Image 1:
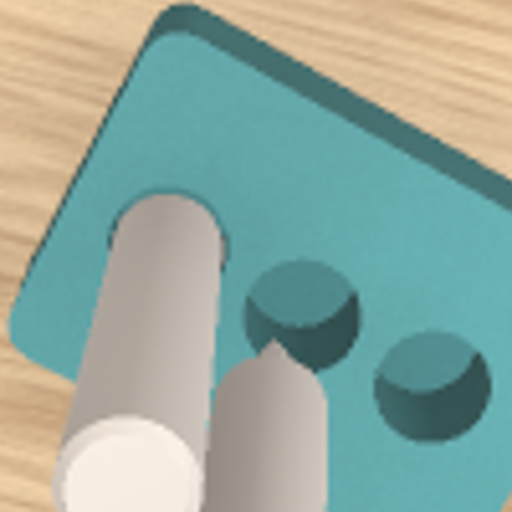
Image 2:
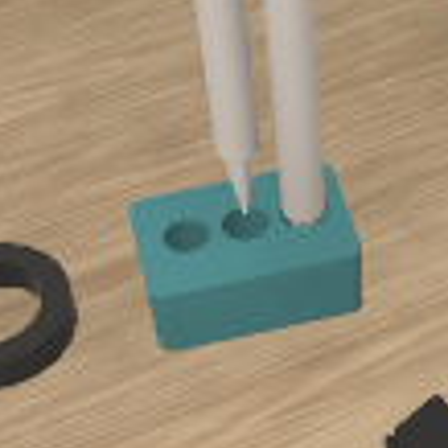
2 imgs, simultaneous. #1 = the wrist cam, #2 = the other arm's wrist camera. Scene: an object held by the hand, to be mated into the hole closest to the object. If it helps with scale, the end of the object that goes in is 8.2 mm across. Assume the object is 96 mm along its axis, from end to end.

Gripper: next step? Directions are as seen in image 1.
Shift the object 2.9 mm right and 3.3 mm to the near side. Then guide it straight in.
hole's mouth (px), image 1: (302, 317)
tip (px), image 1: (274, 348)
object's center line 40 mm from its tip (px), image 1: (264, 481)
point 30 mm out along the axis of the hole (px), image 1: (305, 402)
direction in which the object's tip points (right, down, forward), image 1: [0.02, -0.42, 0.91]
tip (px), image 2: (245, 211)
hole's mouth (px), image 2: (245, 223)
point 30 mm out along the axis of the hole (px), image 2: (233, 129)
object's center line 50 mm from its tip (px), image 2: (224, 39)
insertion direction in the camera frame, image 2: [0.07, 0.55, 0.83]
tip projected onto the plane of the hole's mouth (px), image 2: (245, 212)
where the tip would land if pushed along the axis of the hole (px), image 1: (274, 348)

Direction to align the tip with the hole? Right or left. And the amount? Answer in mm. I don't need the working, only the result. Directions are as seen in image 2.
left, 0.4 mm

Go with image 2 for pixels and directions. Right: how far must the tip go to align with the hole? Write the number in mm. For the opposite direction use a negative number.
-0.4
